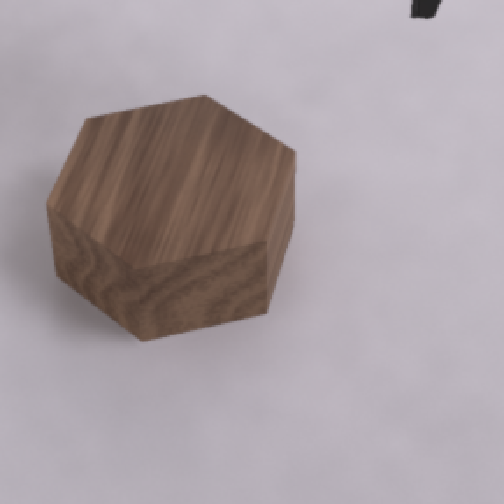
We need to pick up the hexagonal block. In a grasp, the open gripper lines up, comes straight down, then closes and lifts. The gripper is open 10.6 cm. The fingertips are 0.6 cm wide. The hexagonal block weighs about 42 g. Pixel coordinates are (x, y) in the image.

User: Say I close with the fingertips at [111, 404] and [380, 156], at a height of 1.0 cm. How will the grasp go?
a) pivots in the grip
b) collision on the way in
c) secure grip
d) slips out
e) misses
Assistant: d
